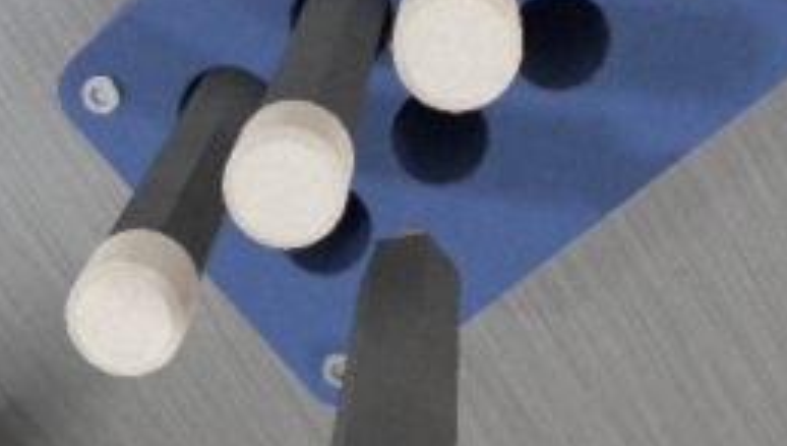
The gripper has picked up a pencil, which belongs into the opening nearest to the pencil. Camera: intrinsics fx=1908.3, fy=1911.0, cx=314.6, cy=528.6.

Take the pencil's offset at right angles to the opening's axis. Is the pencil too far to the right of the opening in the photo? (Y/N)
N
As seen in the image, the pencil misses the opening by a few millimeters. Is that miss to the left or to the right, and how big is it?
To the left, 2.1 mm
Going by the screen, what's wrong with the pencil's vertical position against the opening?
It's low
